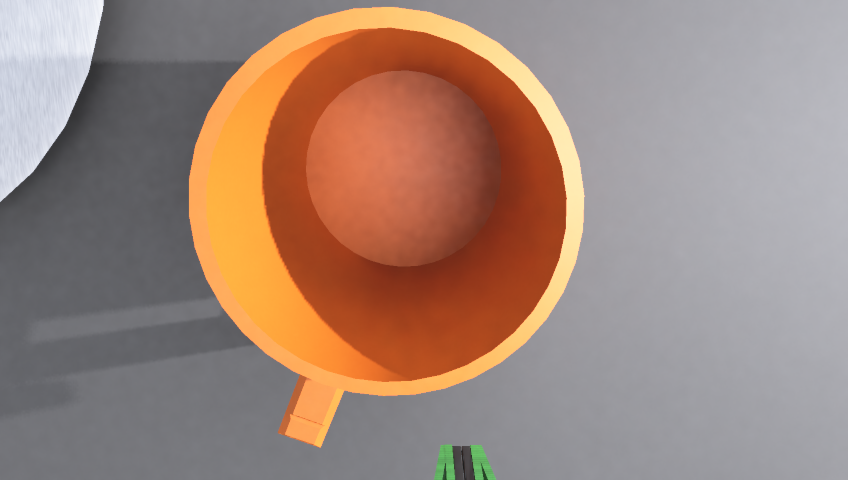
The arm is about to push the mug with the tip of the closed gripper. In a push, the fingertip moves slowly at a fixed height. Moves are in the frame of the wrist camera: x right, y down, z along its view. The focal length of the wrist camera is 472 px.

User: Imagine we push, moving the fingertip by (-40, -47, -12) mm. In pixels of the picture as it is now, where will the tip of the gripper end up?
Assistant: (288, 279)

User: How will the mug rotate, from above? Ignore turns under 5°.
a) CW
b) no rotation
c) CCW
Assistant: a

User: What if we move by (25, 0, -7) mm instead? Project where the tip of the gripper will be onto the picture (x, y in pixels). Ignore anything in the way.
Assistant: (565, 473)

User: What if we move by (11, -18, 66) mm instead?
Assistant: (475, 336)

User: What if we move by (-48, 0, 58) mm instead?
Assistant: (322, 387)
